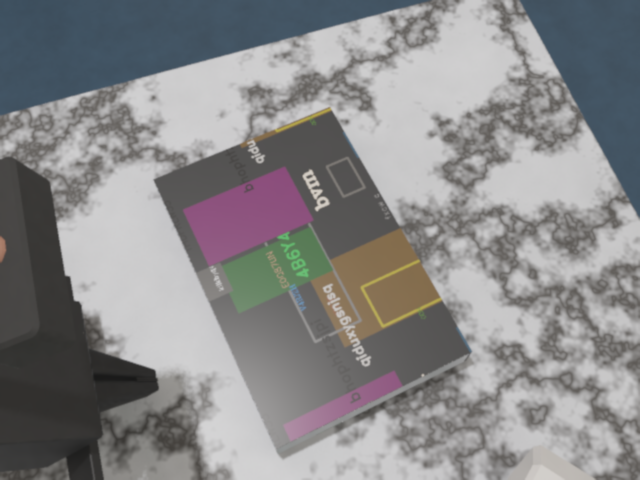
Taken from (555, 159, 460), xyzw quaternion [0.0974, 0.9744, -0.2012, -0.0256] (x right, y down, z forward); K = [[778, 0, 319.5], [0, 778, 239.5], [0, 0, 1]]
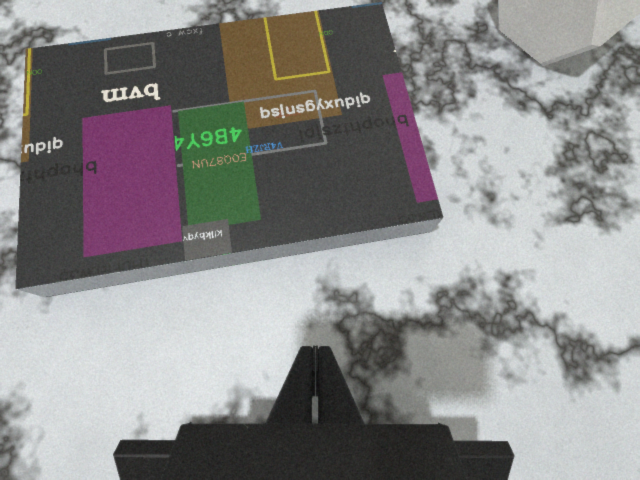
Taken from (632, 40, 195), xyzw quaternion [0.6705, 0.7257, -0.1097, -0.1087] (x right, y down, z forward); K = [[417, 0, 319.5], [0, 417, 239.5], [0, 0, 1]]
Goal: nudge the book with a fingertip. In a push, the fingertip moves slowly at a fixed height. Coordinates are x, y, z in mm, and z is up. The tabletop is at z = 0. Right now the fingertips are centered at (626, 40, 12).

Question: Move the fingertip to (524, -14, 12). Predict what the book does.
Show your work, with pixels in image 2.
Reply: The push goes from (315, 357) to (224, 137).
In image 2, it goes mostly up.
The center of mass is at (225, 139).
The push's line passes through the center of mass.
Pushing up, through the center of mass, slides it with almost no turn.
Answer: It slides along with almost no turn.

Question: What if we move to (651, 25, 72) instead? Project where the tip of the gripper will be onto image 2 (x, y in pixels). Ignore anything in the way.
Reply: (252, 440)

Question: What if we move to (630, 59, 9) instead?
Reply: (359, 370)
